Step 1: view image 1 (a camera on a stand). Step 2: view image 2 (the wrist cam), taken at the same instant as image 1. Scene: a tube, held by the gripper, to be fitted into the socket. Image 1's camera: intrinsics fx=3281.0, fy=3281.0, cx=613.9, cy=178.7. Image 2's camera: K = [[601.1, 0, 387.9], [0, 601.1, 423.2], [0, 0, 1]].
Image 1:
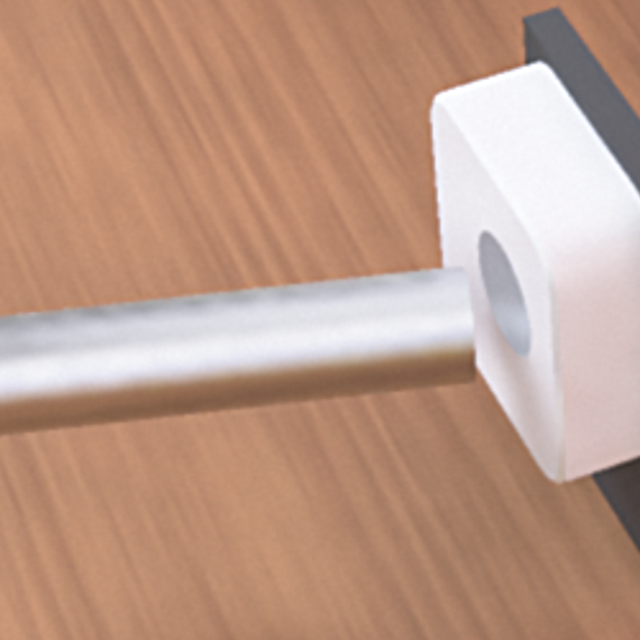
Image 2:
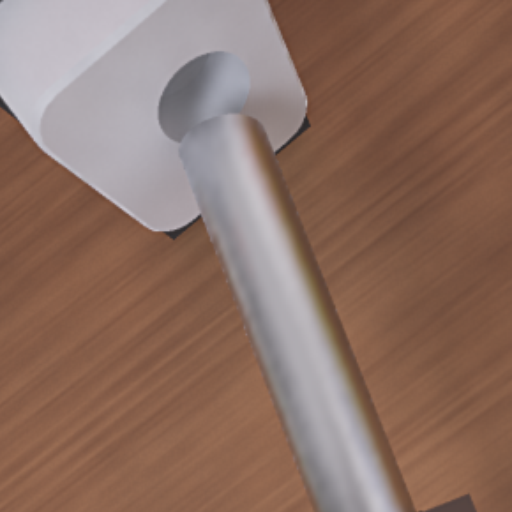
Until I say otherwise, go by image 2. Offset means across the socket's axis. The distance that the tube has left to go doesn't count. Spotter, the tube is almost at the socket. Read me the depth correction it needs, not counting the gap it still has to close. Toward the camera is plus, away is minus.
+6.1 mm

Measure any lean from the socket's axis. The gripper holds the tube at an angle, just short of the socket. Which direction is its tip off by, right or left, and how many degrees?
Right, 16 degrees
